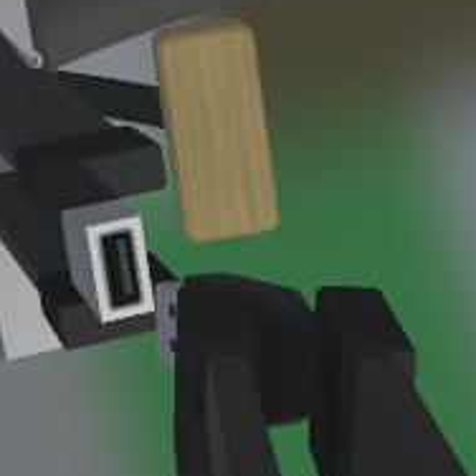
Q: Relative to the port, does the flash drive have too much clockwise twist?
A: Yes.
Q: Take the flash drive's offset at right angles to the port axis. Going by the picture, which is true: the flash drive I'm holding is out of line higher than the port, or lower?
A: lower
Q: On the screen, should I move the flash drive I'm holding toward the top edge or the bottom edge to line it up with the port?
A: top
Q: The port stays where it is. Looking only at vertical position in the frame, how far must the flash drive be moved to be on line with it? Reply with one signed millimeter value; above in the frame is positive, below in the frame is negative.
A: +2.7 mm
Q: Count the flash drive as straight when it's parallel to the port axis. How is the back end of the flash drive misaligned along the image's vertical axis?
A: Tilted up
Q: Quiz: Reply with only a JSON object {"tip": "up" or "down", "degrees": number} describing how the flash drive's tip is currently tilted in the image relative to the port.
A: {"tip": "down", "degrees": 8}
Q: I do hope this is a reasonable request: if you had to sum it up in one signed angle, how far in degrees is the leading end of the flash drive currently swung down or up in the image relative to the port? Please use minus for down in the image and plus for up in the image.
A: -8°
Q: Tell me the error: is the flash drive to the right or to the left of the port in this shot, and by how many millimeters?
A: To the right, 2.6 millimeters
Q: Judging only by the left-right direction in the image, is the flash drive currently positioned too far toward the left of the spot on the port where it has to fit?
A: No
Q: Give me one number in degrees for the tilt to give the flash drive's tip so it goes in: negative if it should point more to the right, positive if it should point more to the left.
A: -10°
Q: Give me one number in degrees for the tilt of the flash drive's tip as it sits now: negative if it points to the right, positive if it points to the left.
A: +10°
